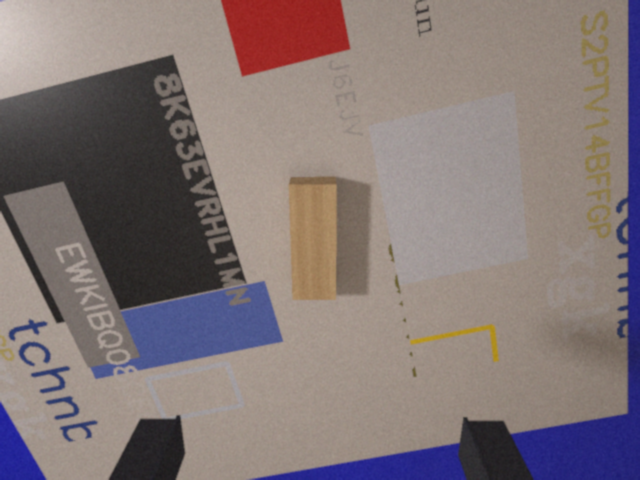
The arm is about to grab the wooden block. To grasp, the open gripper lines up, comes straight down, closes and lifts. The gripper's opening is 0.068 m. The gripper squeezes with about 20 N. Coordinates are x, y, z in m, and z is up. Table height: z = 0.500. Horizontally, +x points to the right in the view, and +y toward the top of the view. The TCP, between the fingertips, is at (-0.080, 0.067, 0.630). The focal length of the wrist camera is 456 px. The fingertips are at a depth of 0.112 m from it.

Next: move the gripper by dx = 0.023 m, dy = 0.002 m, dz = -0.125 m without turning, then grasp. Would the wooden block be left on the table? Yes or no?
Yes

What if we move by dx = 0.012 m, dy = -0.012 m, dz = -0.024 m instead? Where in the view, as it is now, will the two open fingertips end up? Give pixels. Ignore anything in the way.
(248, 407) and (473, 409)

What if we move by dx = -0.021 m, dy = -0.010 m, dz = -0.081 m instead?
(191, 308) and (352, 308)
